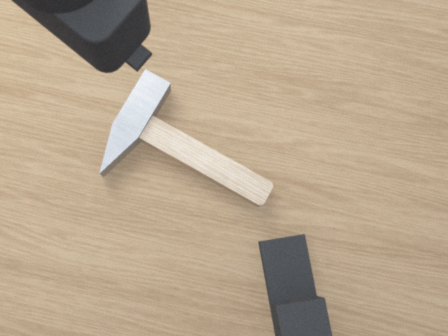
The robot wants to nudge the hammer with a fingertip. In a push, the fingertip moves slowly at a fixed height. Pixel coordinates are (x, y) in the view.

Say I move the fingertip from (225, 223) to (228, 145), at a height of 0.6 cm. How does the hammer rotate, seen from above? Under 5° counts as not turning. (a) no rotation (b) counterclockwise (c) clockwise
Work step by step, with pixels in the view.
In the view, it goes mostly up.
The center of mass is at (141, 121).
The push's line passes right of the center of mass.
Pushing up, right of the center of mass, turns it counterclockwise.
Answer: b
